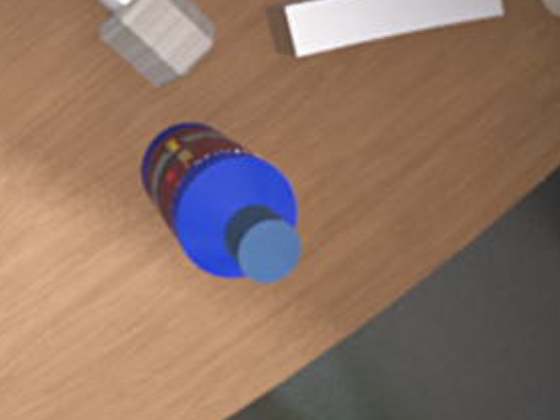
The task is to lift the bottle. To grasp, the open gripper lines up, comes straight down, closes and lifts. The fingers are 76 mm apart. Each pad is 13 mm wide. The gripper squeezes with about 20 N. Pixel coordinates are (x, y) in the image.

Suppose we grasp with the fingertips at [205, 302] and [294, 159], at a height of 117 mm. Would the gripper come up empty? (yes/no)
no
